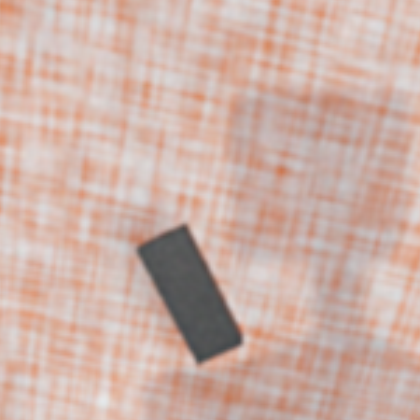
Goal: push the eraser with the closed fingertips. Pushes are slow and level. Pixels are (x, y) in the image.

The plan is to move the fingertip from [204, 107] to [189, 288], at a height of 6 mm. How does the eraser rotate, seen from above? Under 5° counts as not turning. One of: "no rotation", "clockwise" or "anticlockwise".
anticlockwise
